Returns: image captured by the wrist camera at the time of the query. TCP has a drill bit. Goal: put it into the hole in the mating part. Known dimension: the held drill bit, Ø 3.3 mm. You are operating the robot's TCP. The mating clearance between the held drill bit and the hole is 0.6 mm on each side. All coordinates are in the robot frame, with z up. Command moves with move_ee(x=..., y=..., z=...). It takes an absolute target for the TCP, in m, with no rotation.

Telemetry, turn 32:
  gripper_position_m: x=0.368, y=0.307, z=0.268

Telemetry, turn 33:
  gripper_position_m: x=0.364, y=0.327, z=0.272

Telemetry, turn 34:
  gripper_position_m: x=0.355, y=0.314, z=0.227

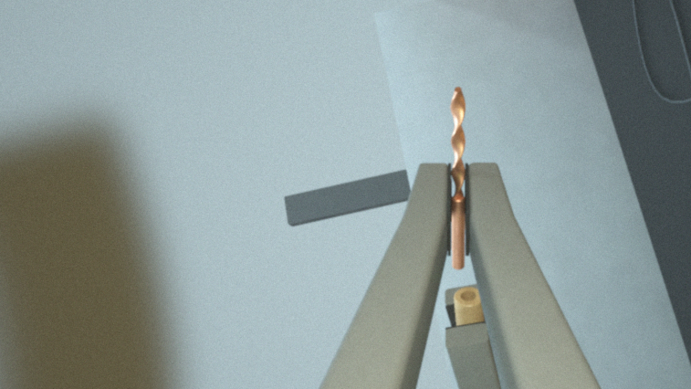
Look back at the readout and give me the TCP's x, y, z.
x=0.355, y=0.314, z=0.227
